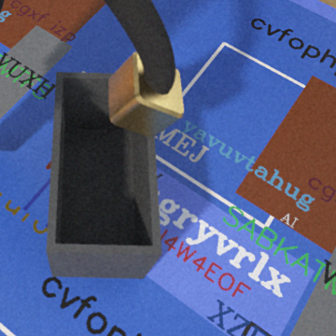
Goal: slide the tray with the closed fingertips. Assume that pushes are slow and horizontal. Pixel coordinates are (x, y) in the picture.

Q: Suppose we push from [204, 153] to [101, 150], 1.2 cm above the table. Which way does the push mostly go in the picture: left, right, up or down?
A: left

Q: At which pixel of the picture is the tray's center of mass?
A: [100, 180]

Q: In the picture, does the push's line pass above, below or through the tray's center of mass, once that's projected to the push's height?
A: Above it

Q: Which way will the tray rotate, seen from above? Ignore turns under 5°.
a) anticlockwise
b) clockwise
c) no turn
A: a
